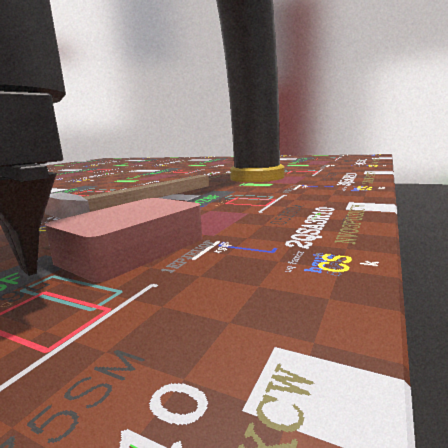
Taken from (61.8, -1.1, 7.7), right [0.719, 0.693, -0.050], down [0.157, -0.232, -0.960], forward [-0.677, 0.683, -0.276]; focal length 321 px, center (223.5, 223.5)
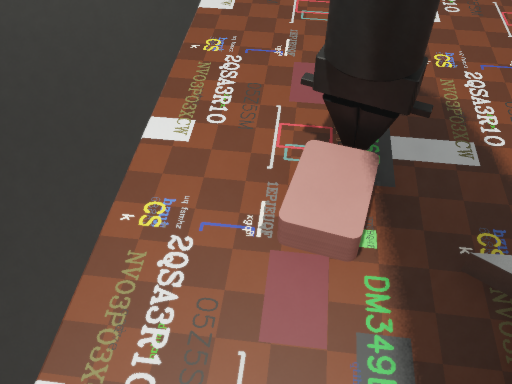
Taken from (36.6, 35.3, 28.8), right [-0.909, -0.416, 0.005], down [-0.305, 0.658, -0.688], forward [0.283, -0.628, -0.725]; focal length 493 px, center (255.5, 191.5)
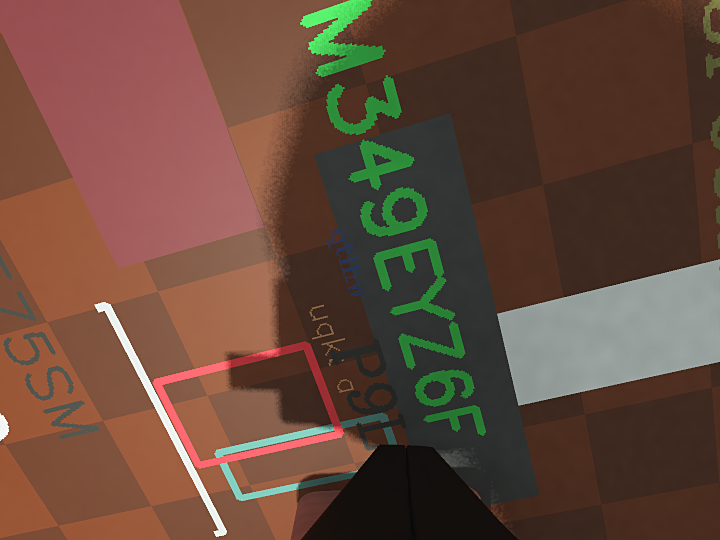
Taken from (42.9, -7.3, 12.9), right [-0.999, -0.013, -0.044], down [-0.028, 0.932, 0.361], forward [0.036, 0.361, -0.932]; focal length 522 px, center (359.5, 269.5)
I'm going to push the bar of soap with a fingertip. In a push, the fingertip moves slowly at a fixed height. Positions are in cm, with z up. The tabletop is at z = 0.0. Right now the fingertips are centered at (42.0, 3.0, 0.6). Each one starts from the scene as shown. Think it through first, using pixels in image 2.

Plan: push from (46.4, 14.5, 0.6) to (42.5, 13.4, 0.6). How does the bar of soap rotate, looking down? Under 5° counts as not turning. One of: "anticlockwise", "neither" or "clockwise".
Center of mass: (329, 196)
Path: (250, 229) to (305, 235)
Looking along the push, its line passes 3.5 cm right of the center of mass.
Pushing on the right turns it counterclockwise.
Answer: anticlockwise

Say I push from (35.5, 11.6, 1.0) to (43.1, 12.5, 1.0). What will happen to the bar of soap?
Center of mass: (329, 196)
Path: (407, 247) to (301, 221)
Looking along the push, its line passes 2.7 cm left of the center of mass.
Pushing on the left turns it clockwise.
Answer: It slides, and turns clockwise by about 50° (seen from above).

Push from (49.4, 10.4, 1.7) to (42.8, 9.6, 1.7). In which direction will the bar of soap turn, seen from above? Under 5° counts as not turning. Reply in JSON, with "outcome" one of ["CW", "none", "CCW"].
Center of mass: (329, 196)
Path: (237, 170) to (319, 190)
Looking along the push, its line passes 0.1 cm left of the center of mass.
That leaves almost no lever to turn it.
Answer: {"outcome": "none"}
